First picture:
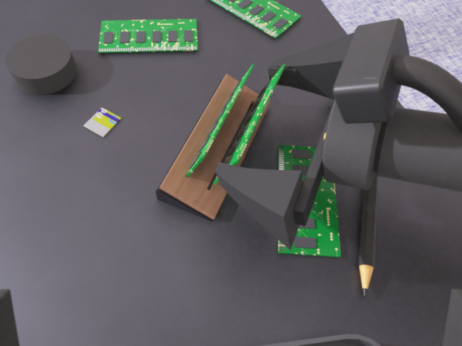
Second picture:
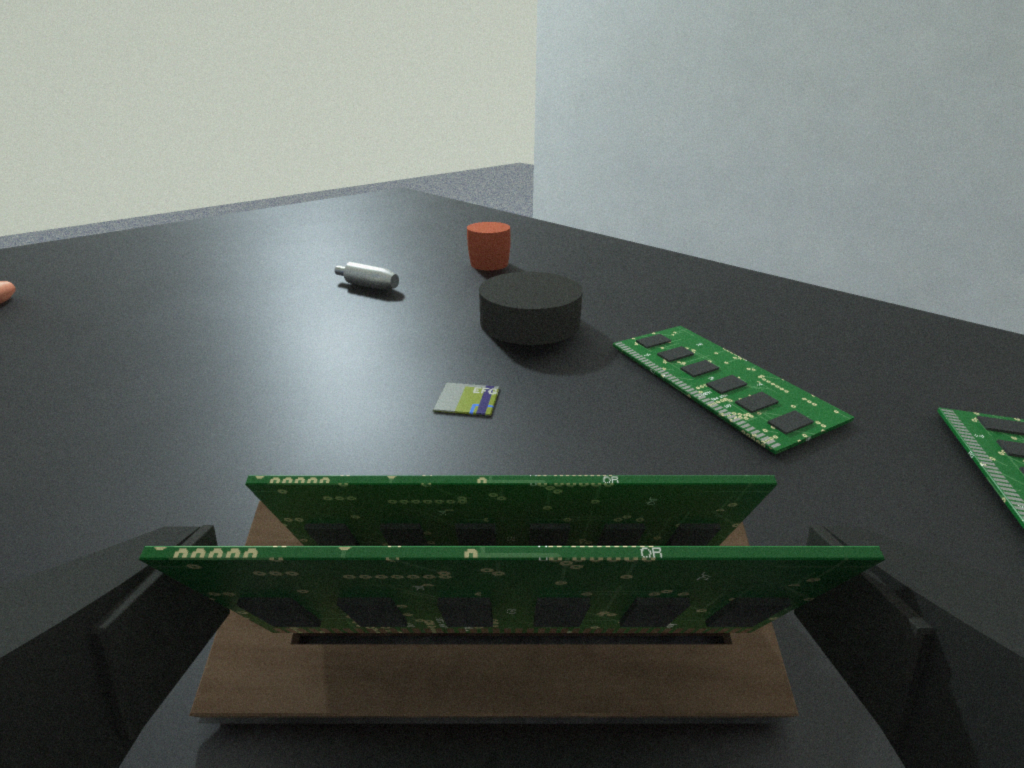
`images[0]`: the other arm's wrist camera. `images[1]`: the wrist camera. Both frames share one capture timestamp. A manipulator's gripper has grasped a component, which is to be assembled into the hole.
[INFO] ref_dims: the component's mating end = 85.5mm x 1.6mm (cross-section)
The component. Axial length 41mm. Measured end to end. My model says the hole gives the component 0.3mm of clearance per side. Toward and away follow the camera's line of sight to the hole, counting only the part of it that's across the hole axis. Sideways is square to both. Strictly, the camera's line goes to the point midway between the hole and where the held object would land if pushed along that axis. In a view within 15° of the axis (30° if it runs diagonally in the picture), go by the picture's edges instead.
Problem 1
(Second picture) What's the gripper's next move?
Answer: It's lined up and straight, so slide it straight in.
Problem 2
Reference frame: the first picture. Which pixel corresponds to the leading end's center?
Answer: [238, 136]
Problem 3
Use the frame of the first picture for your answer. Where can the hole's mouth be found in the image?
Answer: [232, 142]
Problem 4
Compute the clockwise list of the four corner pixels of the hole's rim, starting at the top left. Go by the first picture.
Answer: [251, 101], [254, 103], [210, 189], [207, 187]
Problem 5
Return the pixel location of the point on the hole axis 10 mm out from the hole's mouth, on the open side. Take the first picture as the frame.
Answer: [237, 136]
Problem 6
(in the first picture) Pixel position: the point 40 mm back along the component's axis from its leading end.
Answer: [262, 109]
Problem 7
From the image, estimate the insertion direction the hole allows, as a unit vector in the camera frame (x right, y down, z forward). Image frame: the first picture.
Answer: [-0.38, 0.35, 0.86]
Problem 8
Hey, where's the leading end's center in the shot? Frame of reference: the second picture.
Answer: [511, 628]
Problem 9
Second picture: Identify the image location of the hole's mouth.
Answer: [511, 638]
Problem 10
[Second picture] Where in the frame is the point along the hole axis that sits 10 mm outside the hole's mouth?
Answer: [511, 627]
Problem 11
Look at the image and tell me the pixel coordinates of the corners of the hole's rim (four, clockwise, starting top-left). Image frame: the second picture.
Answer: [300, 631], [722, 631], [725, 644], [297, 644]
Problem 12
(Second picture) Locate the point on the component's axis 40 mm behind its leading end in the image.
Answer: [512, 554]
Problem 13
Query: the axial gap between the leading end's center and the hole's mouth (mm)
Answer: 9.9 mm
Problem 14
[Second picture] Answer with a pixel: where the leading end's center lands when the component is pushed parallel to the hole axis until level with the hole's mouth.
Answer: [511, 639]
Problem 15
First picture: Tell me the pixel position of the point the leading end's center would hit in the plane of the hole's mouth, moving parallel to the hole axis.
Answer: [232, 142]
